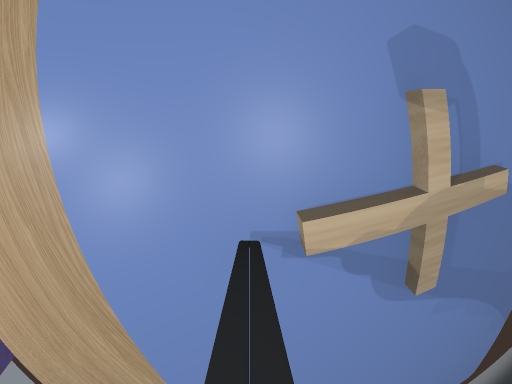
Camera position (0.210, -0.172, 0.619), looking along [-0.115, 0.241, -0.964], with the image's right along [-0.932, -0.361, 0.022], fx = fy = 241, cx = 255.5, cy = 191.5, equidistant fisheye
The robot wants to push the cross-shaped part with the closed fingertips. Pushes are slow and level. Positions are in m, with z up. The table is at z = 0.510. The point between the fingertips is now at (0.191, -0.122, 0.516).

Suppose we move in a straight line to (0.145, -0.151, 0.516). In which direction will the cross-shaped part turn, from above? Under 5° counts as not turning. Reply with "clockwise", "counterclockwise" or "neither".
neither

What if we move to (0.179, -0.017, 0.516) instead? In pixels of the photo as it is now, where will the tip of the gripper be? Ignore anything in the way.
(214, 364)
